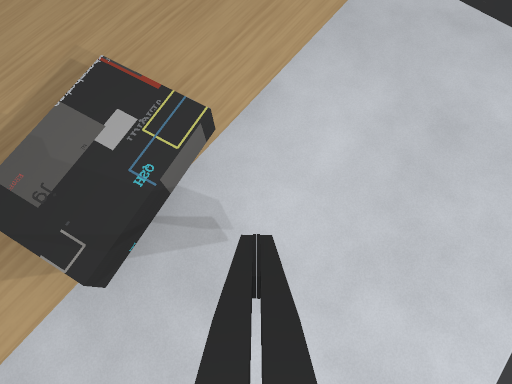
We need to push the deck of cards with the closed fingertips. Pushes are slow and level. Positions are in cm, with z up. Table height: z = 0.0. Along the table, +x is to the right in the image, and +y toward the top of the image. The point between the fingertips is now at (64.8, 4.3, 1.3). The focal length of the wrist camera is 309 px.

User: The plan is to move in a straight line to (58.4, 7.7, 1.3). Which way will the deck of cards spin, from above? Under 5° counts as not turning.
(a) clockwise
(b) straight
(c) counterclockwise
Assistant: b

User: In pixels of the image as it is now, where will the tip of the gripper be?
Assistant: (119, 170)

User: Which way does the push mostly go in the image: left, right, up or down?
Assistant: left

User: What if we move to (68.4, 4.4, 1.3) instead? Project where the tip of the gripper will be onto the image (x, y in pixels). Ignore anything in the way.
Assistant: (338, 239)
